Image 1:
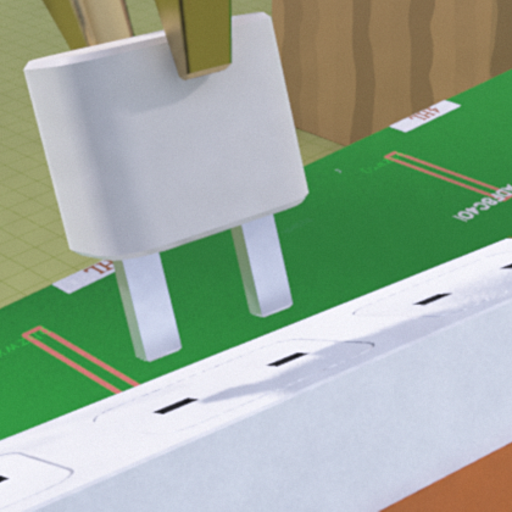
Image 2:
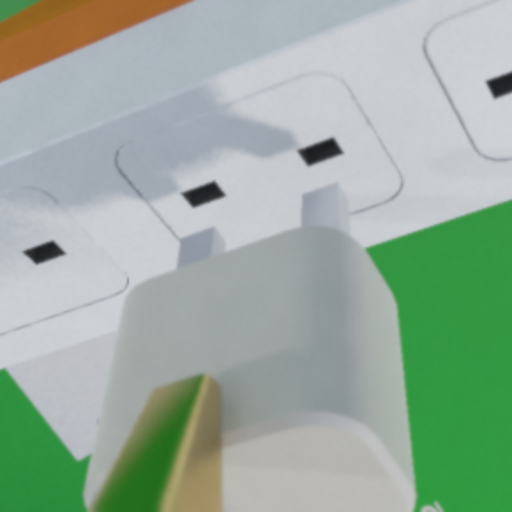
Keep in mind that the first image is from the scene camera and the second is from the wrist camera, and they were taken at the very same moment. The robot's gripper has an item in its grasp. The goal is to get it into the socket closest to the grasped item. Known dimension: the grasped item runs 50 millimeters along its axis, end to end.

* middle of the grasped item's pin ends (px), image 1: [217, 332]
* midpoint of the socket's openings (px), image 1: [233, 381]
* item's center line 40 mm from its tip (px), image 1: [162, 97]
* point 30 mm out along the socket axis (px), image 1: [182, 209]
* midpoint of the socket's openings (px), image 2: [261, 173]
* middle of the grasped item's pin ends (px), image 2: [263, 216]
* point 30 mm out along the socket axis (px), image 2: [264, 326]
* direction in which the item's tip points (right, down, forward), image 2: [0.04, -0.53, 0.85]
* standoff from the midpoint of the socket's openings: 8.7 mm
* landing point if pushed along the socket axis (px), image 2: [262, 177]
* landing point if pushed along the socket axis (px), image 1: [231, 381]
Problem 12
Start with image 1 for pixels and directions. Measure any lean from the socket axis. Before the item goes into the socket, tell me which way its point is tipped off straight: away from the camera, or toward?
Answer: Away
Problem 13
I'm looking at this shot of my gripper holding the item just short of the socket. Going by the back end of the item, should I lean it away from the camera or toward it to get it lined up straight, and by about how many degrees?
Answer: Away from the camera, 6°
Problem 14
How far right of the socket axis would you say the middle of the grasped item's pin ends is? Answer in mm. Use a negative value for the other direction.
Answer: -0.2
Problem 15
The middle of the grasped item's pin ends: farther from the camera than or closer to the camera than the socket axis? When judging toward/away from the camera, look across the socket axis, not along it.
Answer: farther
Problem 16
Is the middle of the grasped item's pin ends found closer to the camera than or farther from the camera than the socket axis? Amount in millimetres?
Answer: farther, 0.9 mm
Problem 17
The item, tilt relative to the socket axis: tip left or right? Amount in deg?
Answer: left, 3 degrees
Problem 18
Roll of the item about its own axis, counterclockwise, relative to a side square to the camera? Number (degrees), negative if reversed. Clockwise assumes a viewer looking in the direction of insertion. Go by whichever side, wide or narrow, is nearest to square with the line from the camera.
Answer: 26
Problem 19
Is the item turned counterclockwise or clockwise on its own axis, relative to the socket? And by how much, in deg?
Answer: 0 degrees
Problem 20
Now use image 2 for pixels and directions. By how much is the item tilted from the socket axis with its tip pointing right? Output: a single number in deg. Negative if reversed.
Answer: 3
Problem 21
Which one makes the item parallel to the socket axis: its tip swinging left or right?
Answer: left
